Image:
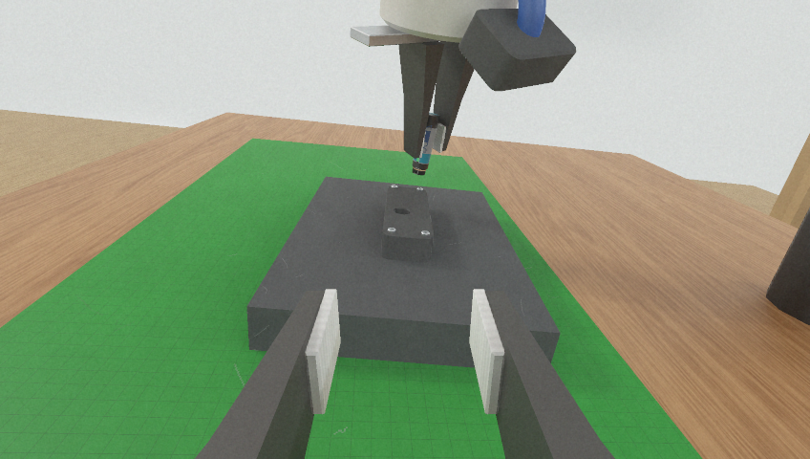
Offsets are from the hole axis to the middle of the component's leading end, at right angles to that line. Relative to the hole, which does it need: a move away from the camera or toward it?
toward

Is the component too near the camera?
No

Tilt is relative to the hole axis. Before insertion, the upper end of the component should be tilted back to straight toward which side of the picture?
Left

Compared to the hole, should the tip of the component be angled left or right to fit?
Right.

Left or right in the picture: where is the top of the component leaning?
Right

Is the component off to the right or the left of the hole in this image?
The right
